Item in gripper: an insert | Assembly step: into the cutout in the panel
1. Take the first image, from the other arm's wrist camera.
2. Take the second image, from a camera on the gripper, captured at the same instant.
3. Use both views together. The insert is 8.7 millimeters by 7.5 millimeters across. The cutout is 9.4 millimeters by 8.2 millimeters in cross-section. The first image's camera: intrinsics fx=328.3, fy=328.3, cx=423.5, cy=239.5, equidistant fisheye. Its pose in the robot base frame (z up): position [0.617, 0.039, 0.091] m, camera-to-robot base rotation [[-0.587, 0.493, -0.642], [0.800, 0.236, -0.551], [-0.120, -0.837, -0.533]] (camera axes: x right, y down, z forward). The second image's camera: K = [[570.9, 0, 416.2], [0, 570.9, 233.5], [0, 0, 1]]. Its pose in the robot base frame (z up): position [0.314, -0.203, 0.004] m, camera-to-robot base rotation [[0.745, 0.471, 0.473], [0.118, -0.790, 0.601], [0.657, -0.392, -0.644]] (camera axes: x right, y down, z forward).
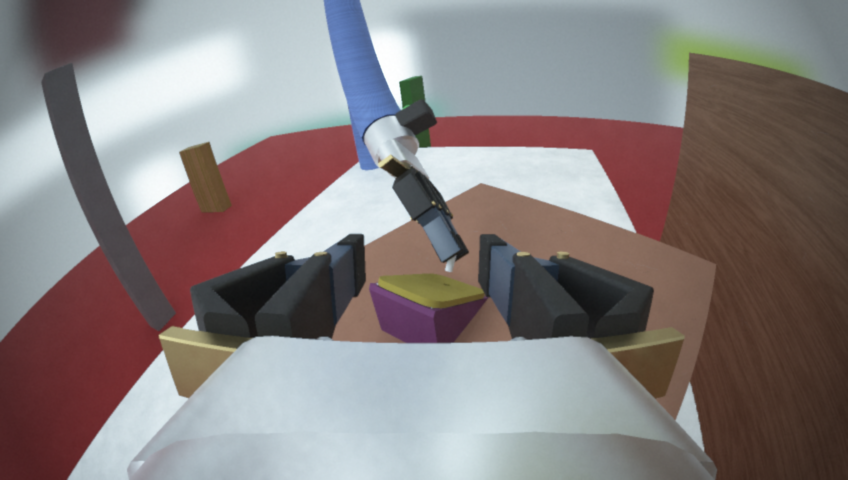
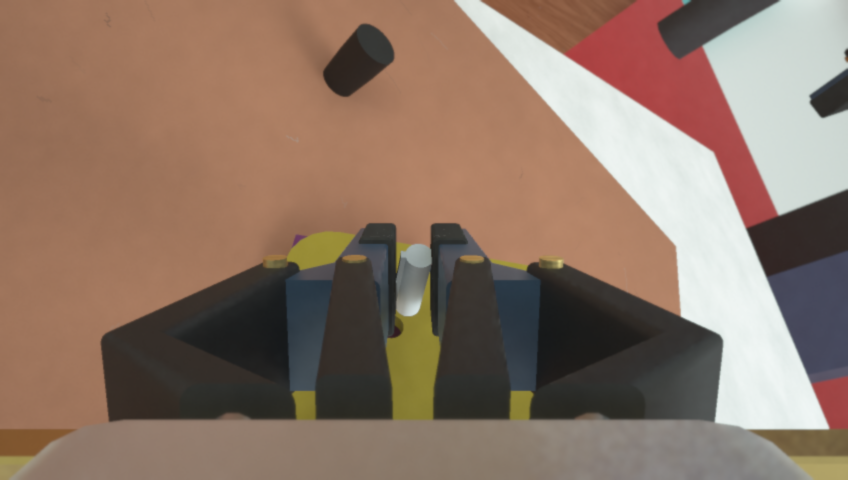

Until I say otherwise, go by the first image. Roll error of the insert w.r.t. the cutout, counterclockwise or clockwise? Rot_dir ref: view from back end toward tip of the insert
counterclockwise
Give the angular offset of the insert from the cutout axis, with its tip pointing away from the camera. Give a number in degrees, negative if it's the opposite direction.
0
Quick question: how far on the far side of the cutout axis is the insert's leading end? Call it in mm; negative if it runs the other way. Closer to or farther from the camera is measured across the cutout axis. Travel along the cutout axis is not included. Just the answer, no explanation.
-3.1
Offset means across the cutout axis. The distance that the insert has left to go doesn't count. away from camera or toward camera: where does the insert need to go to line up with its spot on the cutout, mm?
away from camera, 3.1 mm
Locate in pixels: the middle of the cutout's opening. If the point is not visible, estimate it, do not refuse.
(446,284)
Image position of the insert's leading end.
(448,271)
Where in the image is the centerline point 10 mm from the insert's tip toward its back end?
(451,261)
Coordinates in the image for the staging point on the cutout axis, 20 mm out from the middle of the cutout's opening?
(451,266)
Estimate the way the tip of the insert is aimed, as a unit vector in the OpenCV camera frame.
[-0.23, 0.97, 0.09]
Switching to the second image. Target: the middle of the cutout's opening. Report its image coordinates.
(390,326)
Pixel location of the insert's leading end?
(407,305)
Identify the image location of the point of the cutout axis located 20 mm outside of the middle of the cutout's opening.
(397,295)
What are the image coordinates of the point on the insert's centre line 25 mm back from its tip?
(418,259)
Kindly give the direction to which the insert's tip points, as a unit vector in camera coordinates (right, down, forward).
[-0.13, 0.59, 0.80]
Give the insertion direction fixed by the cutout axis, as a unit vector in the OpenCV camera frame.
[-0.13, 0.59, 0.80]
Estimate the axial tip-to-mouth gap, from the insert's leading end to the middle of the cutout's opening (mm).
15.2 mm
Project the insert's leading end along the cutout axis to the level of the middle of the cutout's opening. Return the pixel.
(401,328)
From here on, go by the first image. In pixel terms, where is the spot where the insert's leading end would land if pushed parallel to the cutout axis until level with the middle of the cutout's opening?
(445,285)
